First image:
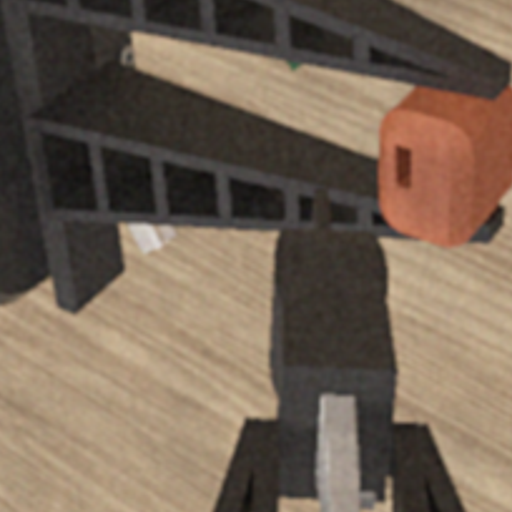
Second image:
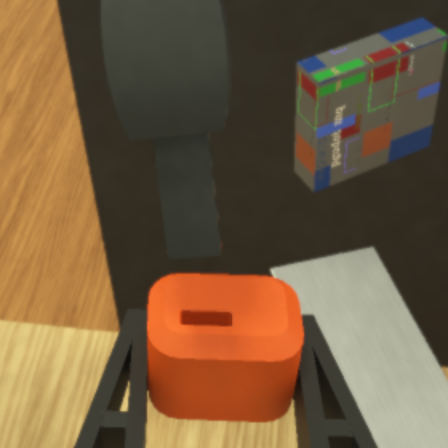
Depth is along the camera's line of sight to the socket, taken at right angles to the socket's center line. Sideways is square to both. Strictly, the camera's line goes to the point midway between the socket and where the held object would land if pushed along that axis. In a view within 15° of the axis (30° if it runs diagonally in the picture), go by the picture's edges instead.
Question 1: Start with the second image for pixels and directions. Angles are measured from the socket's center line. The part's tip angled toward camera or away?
toward

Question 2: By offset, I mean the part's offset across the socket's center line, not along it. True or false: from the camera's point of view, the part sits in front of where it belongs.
True

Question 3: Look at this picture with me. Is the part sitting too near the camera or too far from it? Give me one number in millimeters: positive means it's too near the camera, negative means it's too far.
+4 mm

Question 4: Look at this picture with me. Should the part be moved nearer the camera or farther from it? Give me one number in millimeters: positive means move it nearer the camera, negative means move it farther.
-4 mm

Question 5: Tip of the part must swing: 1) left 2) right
1

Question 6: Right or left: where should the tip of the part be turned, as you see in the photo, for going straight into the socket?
left

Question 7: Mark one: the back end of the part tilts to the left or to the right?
left

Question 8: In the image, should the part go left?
No

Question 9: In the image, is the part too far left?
Yes
